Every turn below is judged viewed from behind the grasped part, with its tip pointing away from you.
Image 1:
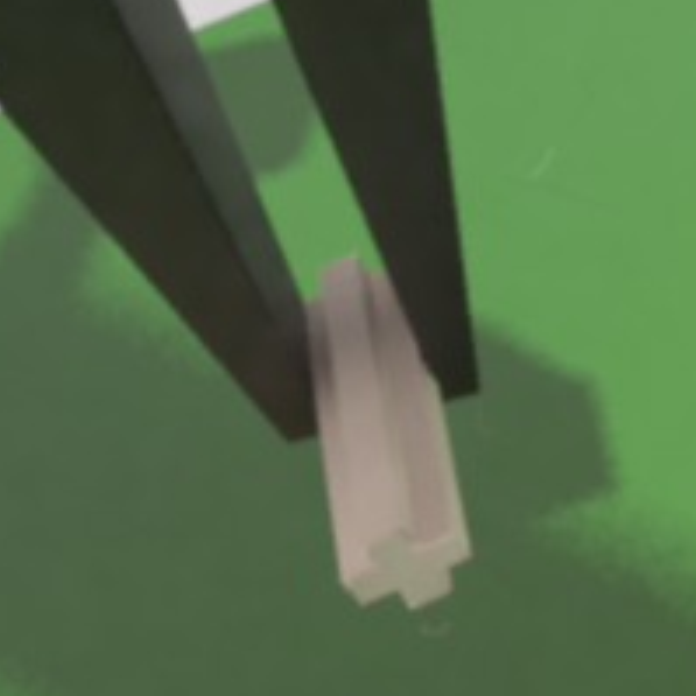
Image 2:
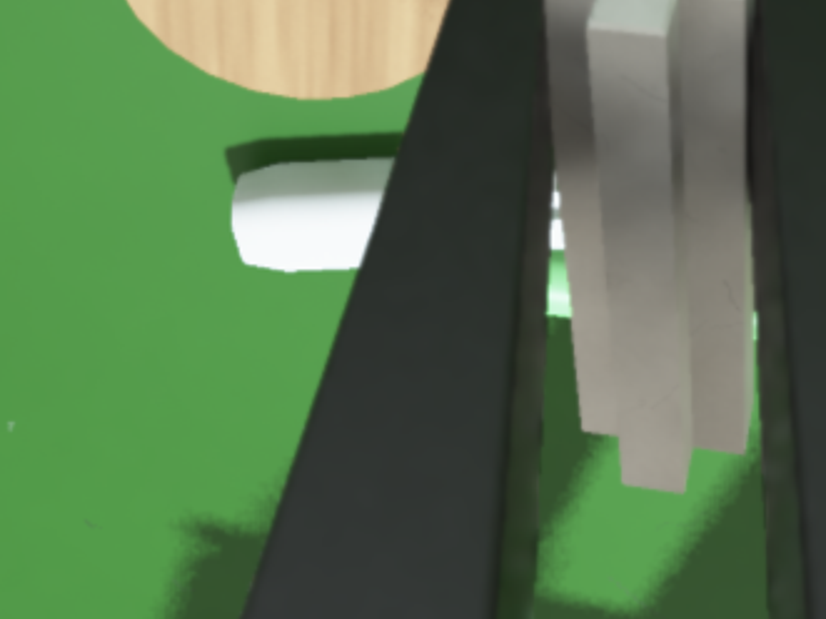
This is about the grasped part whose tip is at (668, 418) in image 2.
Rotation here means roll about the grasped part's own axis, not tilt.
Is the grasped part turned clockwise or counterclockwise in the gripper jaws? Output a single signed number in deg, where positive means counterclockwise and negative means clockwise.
-10.8
